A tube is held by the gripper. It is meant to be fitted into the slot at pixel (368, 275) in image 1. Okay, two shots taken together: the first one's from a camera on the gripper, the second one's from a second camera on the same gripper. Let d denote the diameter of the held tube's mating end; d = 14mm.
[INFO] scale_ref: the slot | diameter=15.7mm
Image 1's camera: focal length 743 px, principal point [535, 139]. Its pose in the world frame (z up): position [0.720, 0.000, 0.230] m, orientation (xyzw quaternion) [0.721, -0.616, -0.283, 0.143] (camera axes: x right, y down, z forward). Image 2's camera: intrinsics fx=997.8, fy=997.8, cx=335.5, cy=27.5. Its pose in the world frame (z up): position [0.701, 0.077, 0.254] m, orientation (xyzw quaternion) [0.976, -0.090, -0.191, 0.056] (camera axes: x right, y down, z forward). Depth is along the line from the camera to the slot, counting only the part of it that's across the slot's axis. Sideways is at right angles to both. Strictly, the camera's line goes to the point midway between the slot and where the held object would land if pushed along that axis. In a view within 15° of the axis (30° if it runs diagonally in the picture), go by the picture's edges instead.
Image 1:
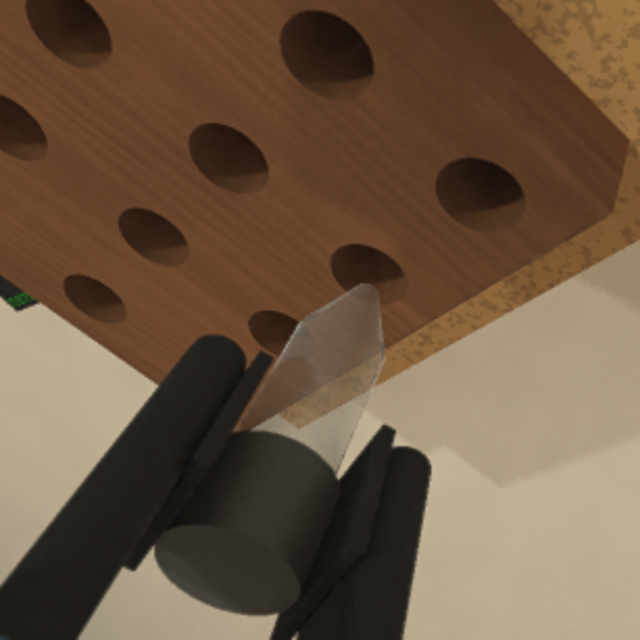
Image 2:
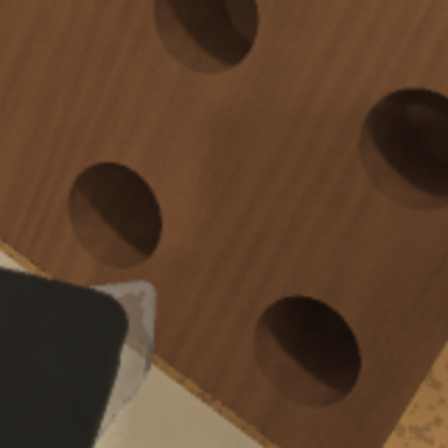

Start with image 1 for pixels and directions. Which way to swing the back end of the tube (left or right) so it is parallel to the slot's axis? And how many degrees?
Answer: 2° left
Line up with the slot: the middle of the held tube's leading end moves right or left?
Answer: Left
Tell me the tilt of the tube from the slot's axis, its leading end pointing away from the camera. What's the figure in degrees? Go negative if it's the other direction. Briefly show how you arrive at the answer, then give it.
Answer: If it were straight, the tube would be seen about 53° from end-on
It's seen about 46° from end-on
Its back end leans 53 - 46 = 7° towards the camera, so its leading end points away from the camera
Final answer: +7
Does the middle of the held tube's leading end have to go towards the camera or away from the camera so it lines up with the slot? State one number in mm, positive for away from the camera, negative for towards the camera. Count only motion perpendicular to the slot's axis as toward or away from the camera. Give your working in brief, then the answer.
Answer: Image 1: leading end at [367, 291], slot at [368, 275]
Image 2: leading end at [143, 293], slot at [114, 215]
Let g be the gap along the axis, d the offset away from image 1's camera, and s the offset to the right in image 1
s ≈ 1.3 mm
In image 1 it looks 2.4 mm out along the axis: 0.78 g + 0.62 d = 2.4
In image 2 it looks 10.3 mm across the axis (down is positive): -0.67 d + 0.74 s = 10.3
Solving: g = 14.2 mm, d = -13.9 mm
Final answer: +13.9
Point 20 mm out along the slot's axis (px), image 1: [319, 357]
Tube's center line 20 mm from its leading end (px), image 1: [320, 384]
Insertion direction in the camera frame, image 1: [0.23, -0.55, 0.80]
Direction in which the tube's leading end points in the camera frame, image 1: [0.14, -0.49, 0.86]
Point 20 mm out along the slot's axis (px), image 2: [23, 266]
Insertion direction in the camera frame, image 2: [0.36, -0.14, 0.92]
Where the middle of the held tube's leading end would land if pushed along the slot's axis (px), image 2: [197, 254]
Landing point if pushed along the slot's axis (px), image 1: [399, 235]
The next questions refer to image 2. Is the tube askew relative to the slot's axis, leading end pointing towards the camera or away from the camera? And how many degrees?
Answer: 3° away
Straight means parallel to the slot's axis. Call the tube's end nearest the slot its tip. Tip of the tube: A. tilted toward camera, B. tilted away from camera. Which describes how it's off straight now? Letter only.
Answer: B
